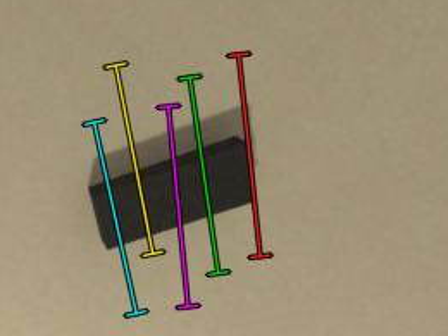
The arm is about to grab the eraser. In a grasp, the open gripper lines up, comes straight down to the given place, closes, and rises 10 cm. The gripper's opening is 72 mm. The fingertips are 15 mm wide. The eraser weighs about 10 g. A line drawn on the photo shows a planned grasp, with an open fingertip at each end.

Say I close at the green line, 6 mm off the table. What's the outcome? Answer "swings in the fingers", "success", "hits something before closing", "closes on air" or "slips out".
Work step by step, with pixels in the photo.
Open fingertips: [189, 77] and [218, 273]
Way in: clear.
The fingers overlap it by 5 mm from their tips.
Width at the pads: 20 mm
Once gripped, the pads press on it head-on.
Weight: about 10 g
Center of mass: [170, 194], 12 mm horizontally from the middle of where it's gripped
The pads can hold that.
Answer: success
